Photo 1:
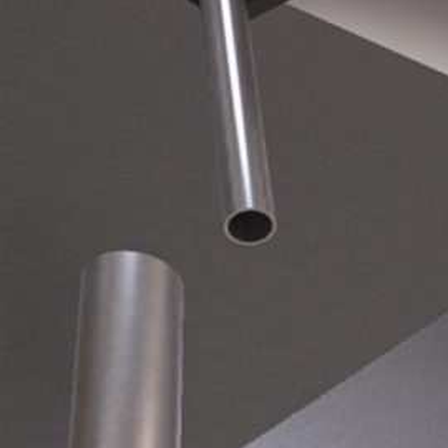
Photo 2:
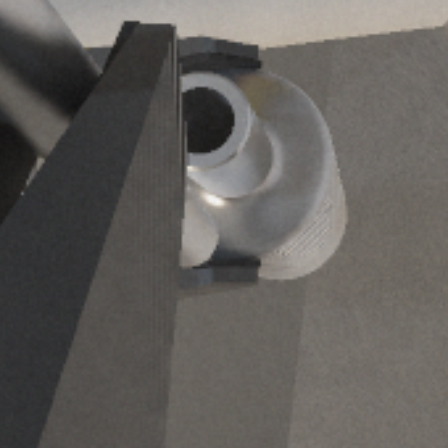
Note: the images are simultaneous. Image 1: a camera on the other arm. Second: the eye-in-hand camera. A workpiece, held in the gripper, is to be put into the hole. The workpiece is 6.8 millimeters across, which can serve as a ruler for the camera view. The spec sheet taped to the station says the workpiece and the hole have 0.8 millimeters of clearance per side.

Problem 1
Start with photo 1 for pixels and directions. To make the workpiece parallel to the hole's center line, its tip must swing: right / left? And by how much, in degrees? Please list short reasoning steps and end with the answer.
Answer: Tip at (250, 226)
30 mm back along its center line: (229, 59)
If it were straight, that would be at (247, 57)
The difference has a component of 18.0 px left
At about 7.01 px/mm, that's 18.0 / 7.01 = 2.6 mm
Its tail end leans asin(2.6 / 30) = 5° that way, so its tip points right
So: 5° left
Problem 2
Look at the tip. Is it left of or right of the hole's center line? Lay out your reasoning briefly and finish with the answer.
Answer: Tip at (250, 226), hole at (133, 281)
Gap along the axis ≈ 8.3 mm
Pushed straight in, it lands at (251, 280)
Its miss has a component of 117.6 px right
Scale that way ≈ 8.03 px/mm
Offset = 117.6 / 8.03 = 14.6 mm
So: right
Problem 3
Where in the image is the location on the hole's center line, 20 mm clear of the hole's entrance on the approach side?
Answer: (139, 157)
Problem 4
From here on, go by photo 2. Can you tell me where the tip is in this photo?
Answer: (187, 236)
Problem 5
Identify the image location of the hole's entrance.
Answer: (200, 120)
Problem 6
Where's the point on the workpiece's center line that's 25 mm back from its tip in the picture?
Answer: (145, 193)
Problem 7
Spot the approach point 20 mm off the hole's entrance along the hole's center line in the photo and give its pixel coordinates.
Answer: (171, 87)
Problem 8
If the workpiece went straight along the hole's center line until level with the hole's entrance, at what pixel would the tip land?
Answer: (199, 241)
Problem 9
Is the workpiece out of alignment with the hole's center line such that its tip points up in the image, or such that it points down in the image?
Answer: down
